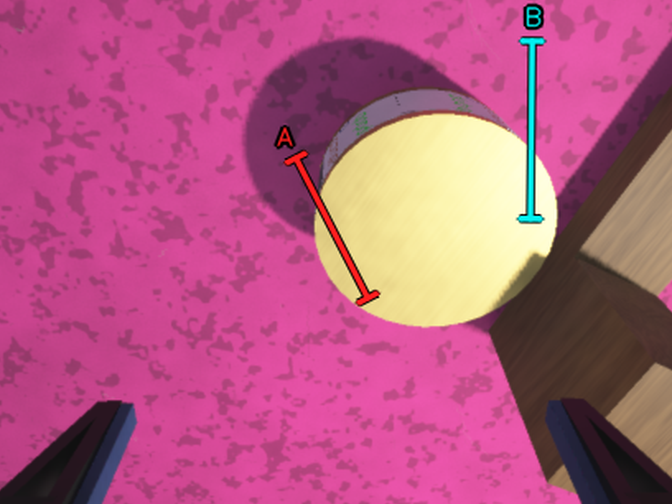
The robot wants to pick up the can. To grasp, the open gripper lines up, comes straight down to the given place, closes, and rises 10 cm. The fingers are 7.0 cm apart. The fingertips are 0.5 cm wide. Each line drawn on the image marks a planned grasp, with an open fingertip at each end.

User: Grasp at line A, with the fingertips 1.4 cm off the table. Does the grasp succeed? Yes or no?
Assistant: No
